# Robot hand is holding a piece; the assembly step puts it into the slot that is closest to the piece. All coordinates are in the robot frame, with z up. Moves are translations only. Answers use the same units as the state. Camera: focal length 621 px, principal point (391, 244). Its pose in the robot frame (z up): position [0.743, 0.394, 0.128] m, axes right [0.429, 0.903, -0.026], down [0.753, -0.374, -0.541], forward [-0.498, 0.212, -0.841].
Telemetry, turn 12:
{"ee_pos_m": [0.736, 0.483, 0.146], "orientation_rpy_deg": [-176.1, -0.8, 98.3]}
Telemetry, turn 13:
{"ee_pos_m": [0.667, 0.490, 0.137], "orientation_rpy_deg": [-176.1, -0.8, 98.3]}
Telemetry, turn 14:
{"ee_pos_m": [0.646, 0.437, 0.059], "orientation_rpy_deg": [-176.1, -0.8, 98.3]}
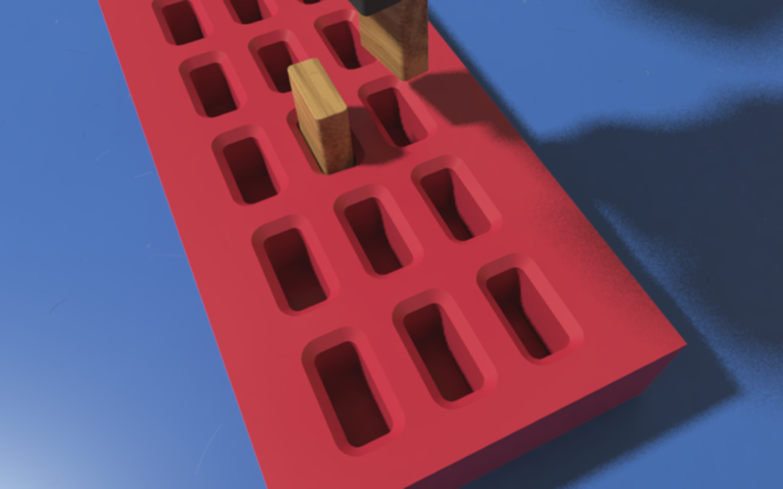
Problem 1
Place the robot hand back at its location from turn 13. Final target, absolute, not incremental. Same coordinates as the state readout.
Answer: [0.667, 0.490, 0.137]
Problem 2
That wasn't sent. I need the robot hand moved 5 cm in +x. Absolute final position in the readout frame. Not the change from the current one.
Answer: [0.696, 0.437, 0.059]
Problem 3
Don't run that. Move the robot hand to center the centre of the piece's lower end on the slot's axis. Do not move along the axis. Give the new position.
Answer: [0.649, 0.436, 0.059]
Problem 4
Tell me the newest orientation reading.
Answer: [-176.1, -0.8, 98.3]
